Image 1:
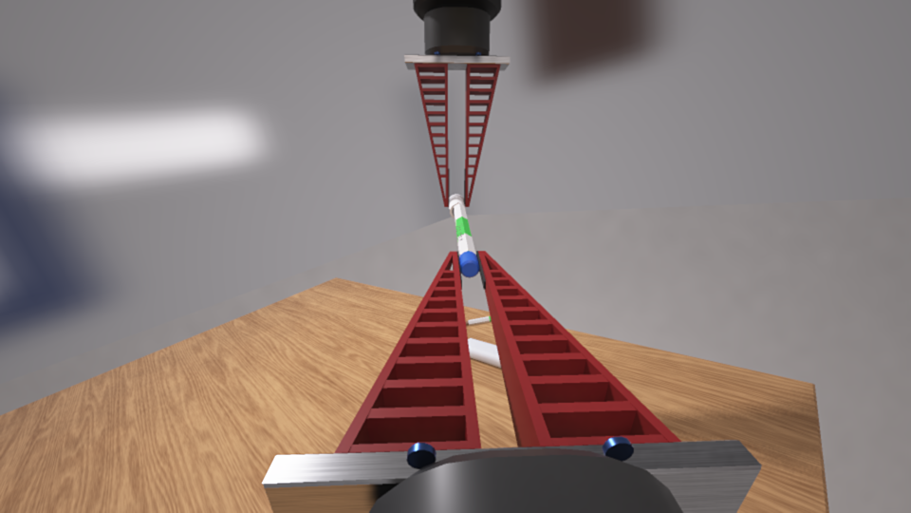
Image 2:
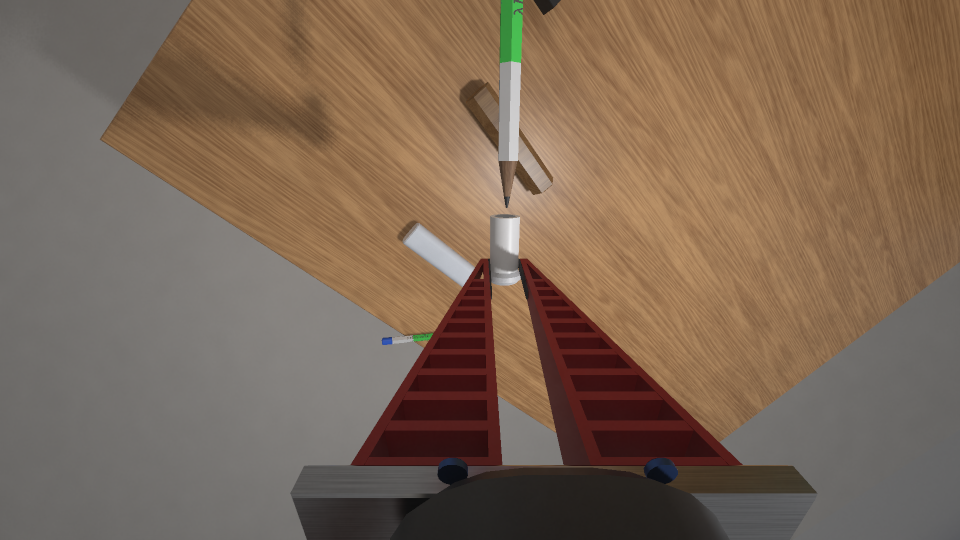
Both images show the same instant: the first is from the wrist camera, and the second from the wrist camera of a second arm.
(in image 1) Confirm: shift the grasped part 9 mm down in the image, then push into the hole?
Yes. It's already straight, so go ahead.
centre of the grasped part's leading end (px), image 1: [458, 203]
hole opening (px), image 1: [457, 211]
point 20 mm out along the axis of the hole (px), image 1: [458, 217]
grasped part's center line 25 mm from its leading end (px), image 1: [459, 210]
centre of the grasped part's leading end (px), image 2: [506, 207]
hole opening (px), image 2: [505, 216]
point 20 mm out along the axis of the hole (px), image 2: [505, 174]
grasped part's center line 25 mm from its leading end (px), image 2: [508, 151]
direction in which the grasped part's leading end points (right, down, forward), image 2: [0.00, 0.95, 0.30]
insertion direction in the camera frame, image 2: [0.00, 0.95, 0.30]
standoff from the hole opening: 5 mm
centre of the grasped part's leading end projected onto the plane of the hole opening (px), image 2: [506, 219]
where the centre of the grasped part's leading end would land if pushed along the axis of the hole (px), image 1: [457, 201]
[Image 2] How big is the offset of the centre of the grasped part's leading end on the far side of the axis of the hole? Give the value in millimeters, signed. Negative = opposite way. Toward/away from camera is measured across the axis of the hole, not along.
-9
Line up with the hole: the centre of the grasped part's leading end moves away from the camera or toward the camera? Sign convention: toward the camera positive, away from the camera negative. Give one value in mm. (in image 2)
-9
